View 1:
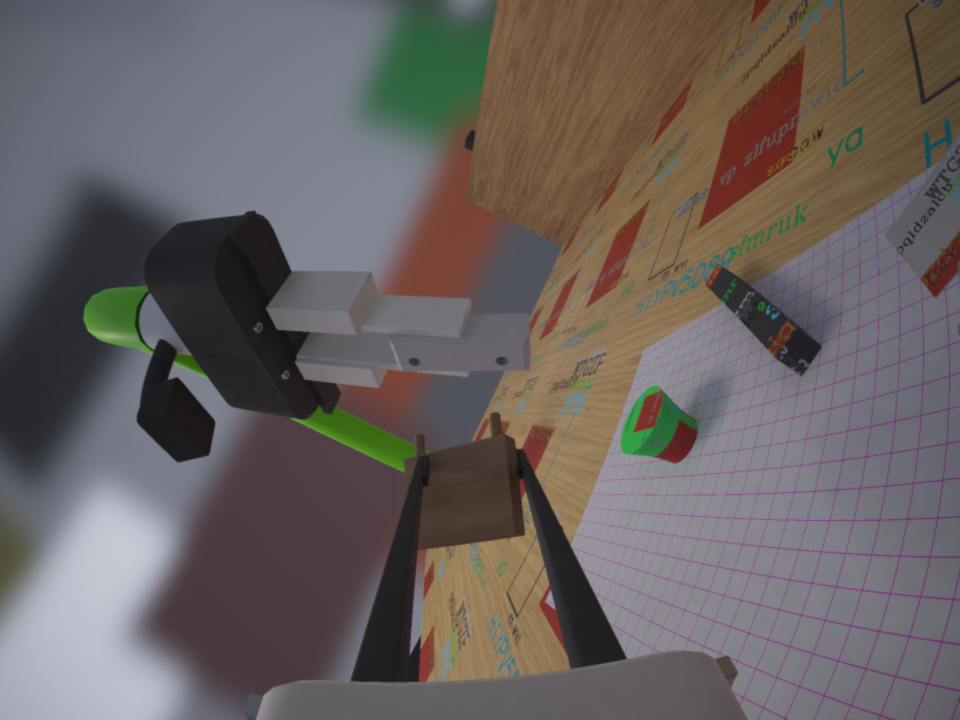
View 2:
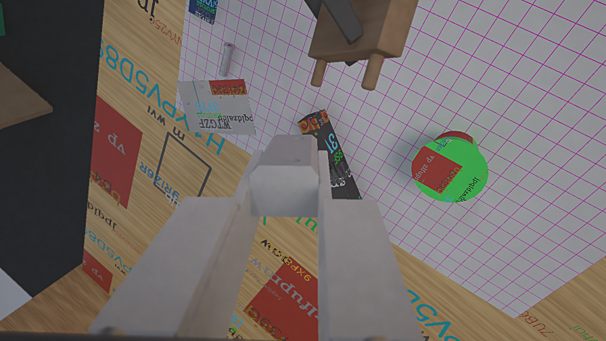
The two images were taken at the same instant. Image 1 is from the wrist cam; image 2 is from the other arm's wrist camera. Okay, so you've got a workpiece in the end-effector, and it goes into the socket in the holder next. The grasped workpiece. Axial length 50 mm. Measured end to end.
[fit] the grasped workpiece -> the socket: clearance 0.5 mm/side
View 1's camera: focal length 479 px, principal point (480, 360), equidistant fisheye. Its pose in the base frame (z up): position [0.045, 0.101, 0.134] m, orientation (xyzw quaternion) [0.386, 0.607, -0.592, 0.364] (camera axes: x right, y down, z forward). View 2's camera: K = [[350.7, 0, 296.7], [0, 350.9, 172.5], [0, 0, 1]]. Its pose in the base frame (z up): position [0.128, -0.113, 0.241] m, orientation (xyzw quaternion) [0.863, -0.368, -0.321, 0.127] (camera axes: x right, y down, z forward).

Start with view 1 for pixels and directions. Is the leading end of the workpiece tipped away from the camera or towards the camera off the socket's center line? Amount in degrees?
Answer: Towards, 13°
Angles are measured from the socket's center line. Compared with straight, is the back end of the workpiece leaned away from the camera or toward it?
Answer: Away from the camera
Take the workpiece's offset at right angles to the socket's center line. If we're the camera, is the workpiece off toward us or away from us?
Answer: away from us
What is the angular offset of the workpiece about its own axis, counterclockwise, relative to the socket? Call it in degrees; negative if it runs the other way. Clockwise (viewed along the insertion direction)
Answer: 24
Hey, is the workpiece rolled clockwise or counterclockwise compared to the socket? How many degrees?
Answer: Counterclockwise, 24°
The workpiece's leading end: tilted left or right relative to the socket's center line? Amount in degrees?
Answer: Left, 11°
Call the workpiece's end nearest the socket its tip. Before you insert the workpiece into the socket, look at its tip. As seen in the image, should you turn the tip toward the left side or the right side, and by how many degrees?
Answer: The right side, 11 degrees
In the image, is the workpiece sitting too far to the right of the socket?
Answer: Yes
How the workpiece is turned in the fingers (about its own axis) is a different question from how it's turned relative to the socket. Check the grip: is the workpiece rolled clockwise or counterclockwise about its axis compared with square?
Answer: Counterclockwise
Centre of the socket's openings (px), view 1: (457, 361)
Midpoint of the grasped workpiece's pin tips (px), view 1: (455, 424)
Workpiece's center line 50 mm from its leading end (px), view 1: (463, 543)
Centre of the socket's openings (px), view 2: (295, 147)
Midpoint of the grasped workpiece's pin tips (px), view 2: (337, 87)
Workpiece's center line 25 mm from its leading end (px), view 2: (358, 16)
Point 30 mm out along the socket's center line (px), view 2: (295, 65)
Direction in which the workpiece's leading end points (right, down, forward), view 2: [-0.27, 0.95, 0.15]
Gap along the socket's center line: 22.3 mm
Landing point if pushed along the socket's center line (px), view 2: (335, 148)
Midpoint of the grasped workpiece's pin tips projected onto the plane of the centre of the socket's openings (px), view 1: (461, 384)
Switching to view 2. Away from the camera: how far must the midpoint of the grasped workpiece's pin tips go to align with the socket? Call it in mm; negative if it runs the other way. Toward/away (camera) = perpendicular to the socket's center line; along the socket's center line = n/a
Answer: 0.4
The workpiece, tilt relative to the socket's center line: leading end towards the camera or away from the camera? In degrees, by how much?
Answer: Towards, 8°
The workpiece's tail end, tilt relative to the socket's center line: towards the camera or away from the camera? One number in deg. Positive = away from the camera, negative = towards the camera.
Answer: 8
